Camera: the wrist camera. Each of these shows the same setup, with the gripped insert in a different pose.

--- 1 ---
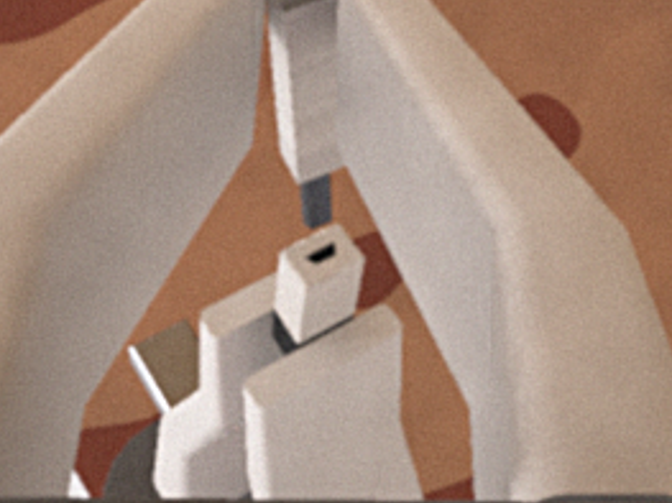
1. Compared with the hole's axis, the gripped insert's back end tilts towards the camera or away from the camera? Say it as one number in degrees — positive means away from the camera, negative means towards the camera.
1
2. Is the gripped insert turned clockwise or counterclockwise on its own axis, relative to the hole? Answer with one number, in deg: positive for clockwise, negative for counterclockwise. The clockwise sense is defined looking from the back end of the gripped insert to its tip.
8
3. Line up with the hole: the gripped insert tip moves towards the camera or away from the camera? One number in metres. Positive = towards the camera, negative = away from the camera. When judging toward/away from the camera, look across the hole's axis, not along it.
0.001
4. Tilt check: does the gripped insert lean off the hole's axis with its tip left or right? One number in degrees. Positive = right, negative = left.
7
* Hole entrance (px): (322, 254)
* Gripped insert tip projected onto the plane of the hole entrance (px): (316, 246)
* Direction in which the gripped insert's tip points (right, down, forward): [0.00, 0.73, 0.68]

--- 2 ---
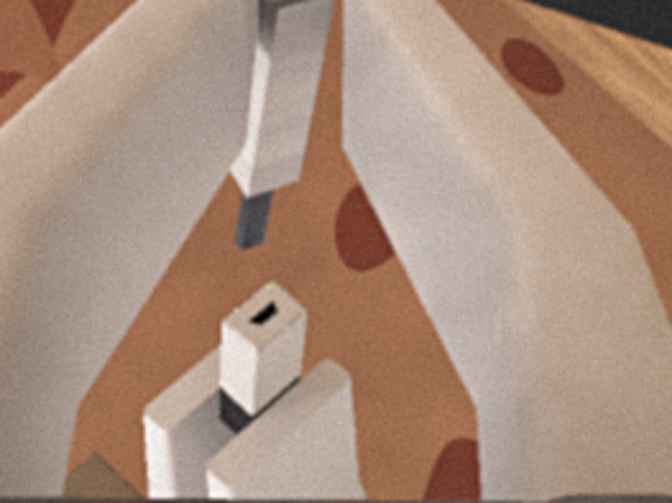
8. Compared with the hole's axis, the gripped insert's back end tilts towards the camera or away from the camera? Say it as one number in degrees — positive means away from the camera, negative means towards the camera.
0
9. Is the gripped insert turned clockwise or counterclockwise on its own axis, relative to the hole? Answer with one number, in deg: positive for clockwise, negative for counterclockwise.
17
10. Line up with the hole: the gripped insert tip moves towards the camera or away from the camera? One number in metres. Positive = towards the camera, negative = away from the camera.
0.003
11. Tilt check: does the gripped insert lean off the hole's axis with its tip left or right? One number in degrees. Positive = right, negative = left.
-4
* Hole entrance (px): (265, 314)
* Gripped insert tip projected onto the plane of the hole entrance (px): (247, 297)
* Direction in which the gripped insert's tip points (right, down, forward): [-0.17, 0.77, 0.61]

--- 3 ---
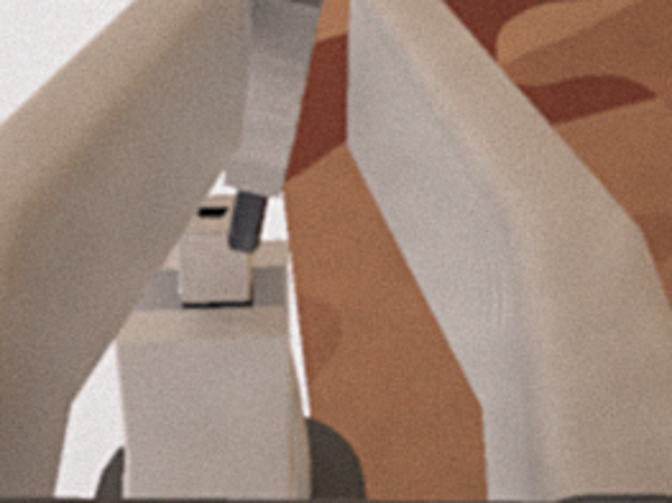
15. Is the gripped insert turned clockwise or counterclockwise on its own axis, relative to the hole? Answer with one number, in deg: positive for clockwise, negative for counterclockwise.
12
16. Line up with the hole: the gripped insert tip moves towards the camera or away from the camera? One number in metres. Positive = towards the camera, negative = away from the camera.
-0.008
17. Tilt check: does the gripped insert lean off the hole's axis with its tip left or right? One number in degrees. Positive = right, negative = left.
-9
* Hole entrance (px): (211, 212)
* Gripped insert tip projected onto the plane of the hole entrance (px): (242, 256)
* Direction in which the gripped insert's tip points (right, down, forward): [-0.19, 0.78, 0.59]

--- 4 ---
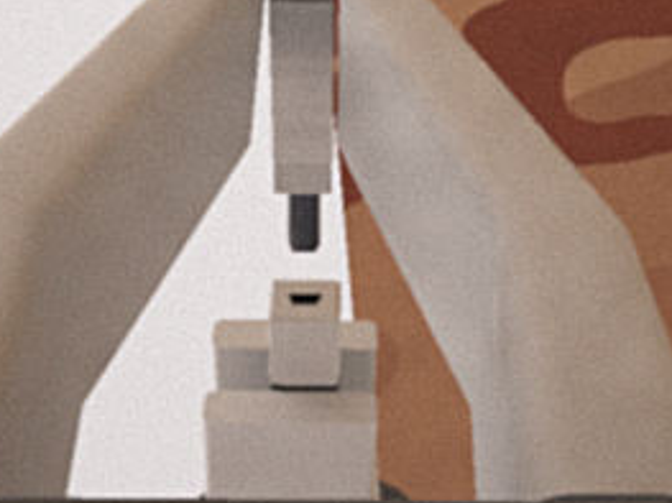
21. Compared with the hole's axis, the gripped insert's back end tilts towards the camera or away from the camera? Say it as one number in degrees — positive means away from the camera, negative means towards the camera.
0
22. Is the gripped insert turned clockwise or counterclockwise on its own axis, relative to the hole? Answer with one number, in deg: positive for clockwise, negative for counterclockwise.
0
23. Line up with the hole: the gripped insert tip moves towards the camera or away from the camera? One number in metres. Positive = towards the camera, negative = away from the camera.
0.000
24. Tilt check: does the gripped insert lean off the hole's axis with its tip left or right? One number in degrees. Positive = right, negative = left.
0
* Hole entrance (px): (304, 299)
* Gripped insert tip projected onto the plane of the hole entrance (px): (304, 299)
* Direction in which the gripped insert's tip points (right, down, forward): [-0.03, 0.79, 0.62]

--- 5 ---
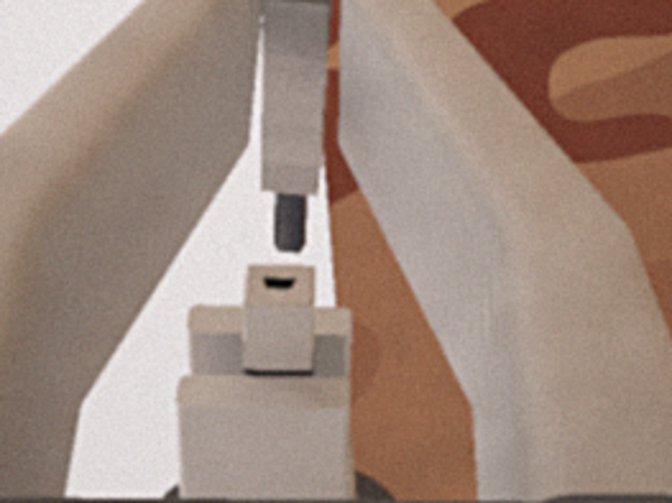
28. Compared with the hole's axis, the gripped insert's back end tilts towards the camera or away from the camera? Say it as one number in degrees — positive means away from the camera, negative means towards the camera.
0
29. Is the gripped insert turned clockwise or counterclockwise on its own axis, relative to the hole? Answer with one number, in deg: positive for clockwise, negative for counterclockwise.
4
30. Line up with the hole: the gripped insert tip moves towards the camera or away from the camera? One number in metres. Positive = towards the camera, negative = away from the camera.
-0.002
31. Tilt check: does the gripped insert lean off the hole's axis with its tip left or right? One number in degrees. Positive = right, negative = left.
-1
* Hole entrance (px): (279, 283)
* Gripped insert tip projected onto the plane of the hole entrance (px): (289, 292)
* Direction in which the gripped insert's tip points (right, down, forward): [-0.07, 0.79, 0.61]

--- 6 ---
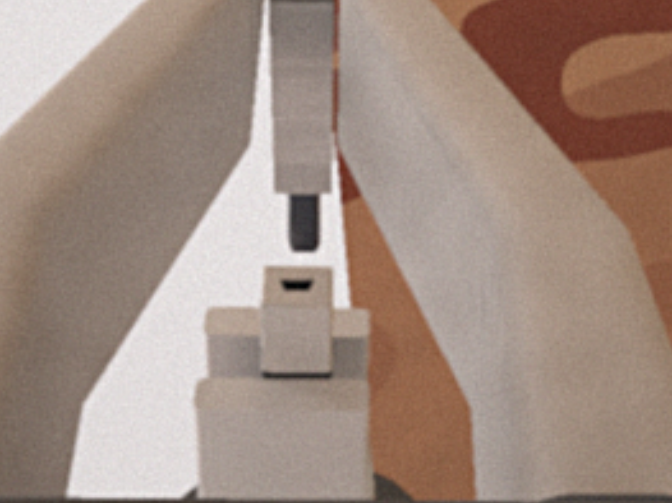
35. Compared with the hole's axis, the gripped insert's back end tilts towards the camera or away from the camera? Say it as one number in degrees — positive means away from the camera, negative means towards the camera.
0
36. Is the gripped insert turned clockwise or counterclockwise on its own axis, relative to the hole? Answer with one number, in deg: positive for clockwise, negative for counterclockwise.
0
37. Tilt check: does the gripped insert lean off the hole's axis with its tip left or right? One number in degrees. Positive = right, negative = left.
0
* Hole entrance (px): (296, 284)
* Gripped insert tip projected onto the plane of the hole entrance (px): (304, 284)
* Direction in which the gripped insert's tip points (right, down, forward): [-0.03, 0.79, 0.62]

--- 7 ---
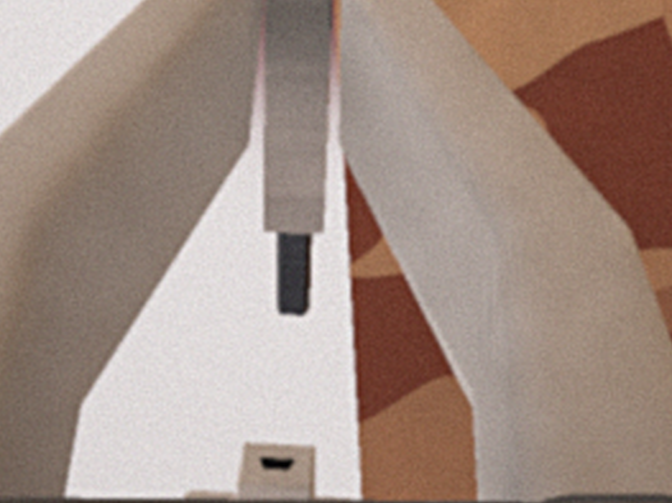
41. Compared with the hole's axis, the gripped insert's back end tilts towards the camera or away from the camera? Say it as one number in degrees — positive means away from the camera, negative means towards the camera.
4
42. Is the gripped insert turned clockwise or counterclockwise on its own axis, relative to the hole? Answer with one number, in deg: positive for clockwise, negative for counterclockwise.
-2
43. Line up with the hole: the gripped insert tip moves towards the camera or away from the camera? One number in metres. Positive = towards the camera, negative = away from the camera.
0.004
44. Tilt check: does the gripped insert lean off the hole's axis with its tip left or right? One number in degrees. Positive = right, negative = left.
-1
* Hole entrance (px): (276, 463)
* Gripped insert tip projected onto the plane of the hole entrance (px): (292, 440)
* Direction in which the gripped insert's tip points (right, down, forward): [-0.05, 0.91, 0.41]

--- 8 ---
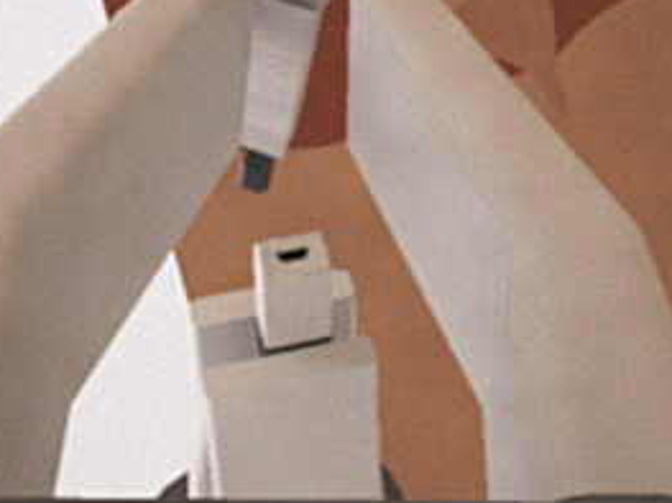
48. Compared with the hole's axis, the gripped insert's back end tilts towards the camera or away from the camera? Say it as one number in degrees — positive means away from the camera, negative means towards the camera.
-12
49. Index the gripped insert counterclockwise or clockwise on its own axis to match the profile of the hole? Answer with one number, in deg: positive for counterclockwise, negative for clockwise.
31
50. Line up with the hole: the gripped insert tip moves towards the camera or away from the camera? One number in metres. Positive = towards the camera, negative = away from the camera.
0.007
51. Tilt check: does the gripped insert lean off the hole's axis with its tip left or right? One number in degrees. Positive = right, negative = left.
-7
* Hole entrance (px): (292, 255)
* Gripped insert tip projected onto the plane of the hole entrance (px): (254, 216)
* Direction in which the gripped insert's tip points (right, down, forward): [-0.17, 0.64, 0.75]
